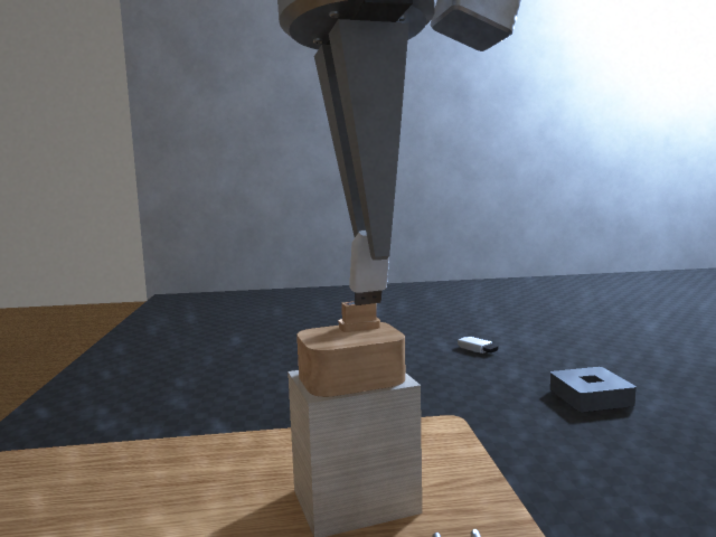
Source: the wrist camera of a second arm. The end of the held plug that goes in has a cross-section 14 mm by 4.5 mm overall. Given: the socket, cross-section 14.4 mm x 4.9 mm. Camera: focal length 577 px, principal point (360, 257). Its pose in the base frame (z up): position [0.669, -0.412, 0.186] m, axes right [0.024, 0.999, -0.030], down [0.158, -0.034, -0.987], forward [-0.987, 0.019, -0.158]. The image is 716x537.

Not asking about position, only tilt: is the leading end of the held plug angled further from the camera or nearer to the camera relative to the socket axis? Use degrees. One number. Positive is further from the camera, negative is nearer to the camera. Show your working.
If it were straight, the held plug would be seen about 76° from end-on
It's seen about 59° from end-on
Its upper end leans 76 - 59 = 17° nearer to the camera, so its leading end points further from the camera
=> 17
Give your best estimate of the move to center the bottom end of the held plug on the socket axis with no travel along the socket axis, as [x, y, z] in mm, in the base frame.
[-13.2, -4.2, 0.0]
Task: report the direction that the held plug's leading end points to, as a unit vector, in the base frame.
[-0.30, -0.08, -0.95]
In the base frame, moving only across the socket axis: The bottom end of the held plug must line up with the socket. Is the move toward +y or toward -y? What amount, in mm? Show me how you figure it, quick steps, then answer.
Move to the right ≈ -4.5 mm, along [0.02, 1.00, 0.00]
Move further from the camera ≈ 13.1 mm, along [-1.00, 0.02, 0.00]
y: -4.5 × 1.0 + 13.1 × 0.02 = -4.2 mm
=> -y, 4.2 mm
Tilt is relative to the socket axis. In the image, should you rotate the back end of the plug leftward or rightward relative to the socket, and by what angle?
Leftward, 5°
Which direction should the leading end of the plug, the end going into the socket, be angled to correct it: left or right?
right
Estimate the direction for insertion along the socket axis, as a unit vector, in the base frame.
[0.00, 0.00, -1.00]
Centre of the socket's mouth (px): (358, 302)
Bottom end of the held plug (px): (367, 302)
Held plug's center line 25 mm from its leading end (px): (370, 260)
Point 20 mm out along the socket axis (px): (357, 267)
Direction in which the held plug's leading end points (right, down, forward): [-0.06, 0.89, 0.45]
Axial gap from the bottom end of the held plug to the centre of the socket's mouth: 3.2 mm
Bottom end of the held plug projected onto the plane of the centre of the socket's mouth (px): (367, 308)
